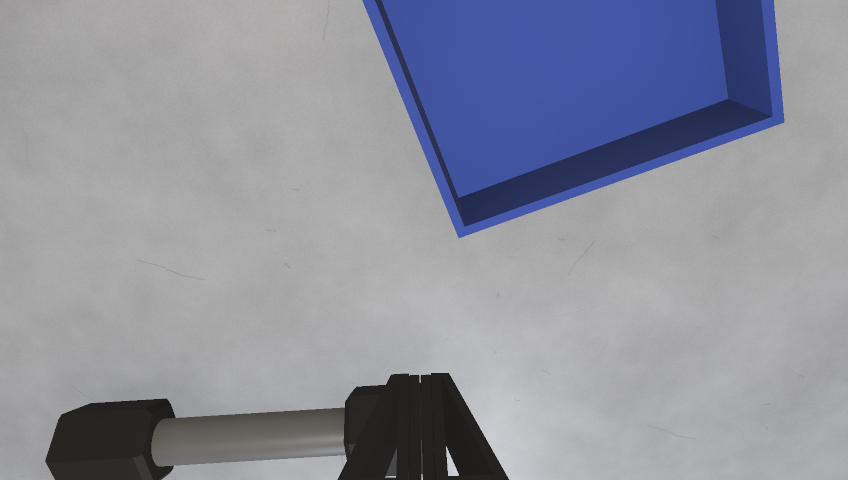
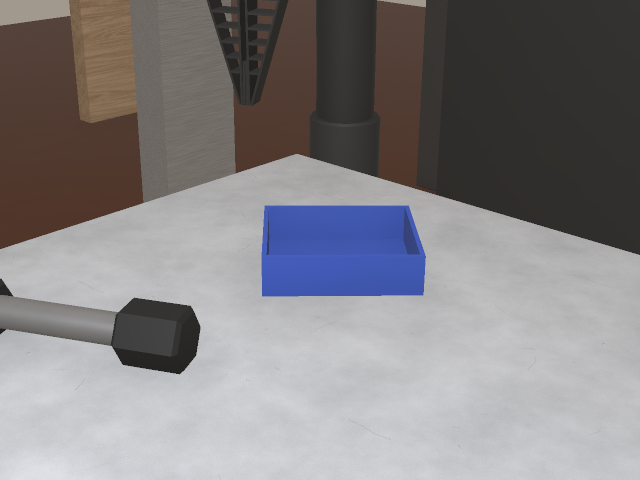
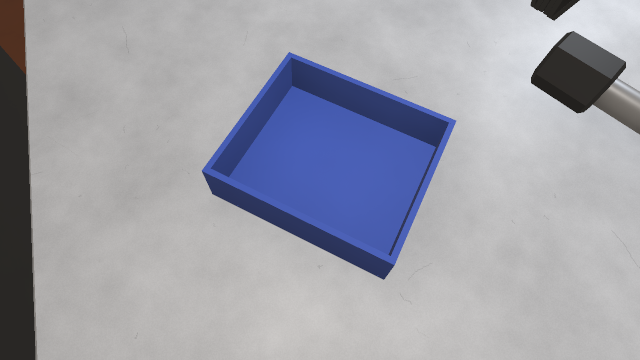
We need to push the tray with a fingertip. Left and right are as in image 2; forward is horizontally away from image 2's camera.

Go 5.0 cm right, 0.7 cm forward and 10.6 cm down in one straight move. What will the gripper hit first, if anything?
Nothing
